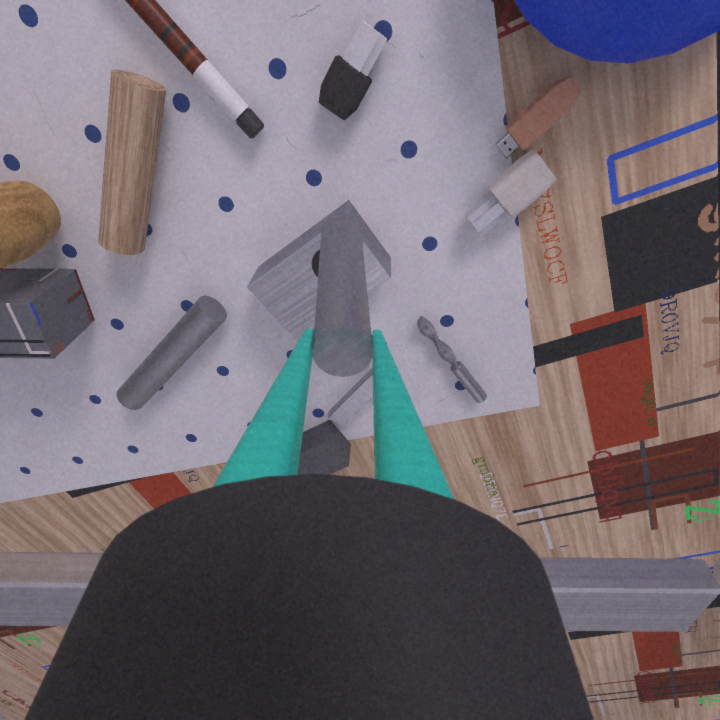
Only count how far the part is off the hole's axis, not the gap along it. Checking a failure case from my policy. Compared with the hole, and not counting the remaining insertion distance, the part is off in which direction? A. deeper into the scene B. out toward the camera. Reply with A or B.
B
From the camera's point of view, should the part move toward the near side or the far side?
Toward the far side.
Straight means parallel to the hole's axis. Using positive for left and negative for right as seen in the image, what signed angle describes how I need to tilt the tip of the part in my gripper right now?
-6°
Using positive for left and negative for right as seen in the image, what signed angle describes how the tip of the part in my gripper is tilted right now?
6°
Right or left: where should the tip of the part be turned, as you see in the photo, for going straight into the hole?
right
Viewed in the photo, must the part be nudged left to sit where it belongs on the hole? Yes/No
Yes
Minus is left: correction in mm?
-1 mm
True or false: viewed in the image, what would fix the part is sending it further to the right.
False
